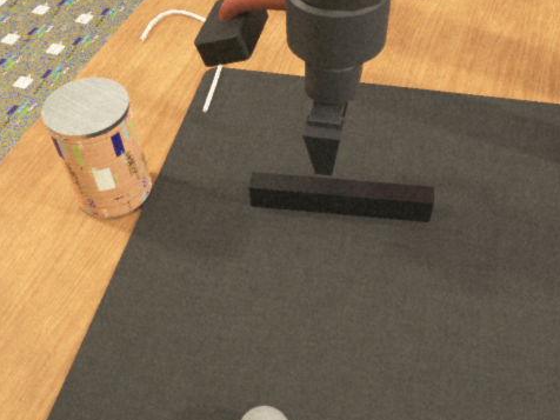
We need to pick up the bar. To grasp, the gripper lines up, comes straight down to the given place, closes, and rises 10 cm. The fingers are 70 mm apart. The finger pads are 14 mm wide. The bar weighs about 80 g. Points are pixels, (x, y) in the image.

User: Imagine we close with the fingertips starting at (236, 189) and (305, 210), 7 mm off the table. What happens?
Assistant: A finger hits the bar on the way in.
